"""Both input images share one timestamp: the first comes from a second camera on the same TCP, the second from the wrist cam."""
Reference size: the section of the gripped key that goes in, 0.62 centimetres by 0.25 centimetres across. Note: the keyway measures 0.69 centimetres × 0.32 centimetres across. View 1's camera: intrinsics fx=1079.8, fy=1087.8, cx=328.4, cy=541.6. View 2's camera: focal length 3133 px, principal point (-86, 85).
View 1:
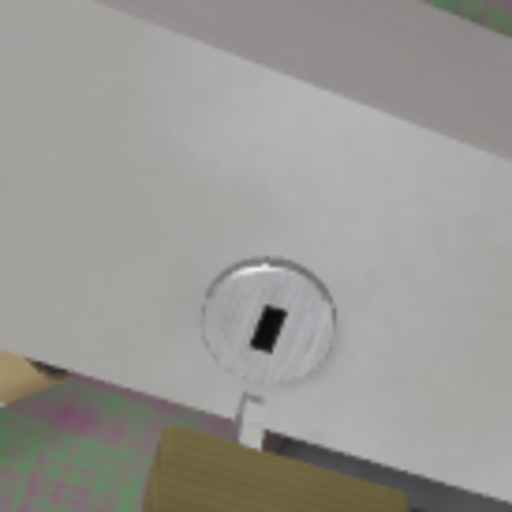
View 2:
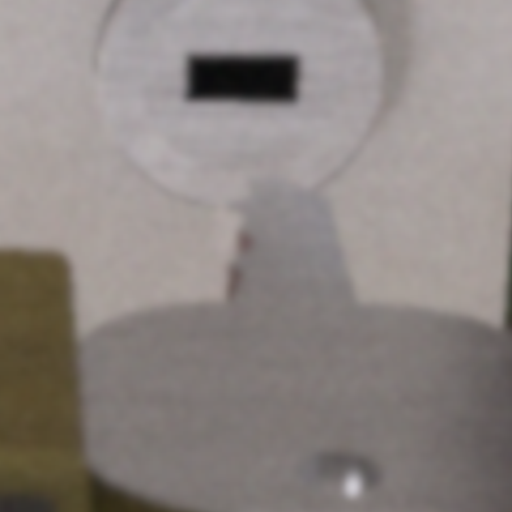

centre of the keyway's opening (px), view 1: (268, 329)
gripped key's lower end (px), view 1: (251, 400)
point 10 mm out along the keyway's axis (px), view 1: (264, 373)
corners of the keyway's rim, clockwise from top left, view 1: (264, 303), (288, 311), (271, 354), (248, 346)
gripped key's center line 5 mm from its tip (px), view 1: (249, 426)
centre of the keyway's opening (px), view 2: (242, 78)
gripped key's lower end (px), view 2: (265, 198)
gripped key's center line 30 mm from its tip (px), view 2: (320, 433)
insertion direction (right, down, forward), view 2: [0.02, -0.33, 0.94]
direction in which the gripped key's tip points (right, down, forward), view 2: [0.02, -0.33, 0.94]
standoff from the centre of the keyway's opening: 16 mm
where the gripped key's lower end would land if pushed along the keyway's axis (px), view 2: (242, 100)
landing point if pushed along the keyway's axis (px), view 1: (257, 326)

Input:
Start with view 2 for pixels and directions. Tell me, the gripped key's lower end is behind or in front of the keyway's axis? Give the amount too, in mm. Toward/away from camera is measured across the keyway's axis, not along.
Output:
behind, 1 mm

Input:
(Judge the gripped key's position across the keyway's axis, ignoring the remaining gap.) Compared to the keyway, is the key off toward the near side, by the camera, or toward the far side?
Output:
Toward the far side, 1 mm.
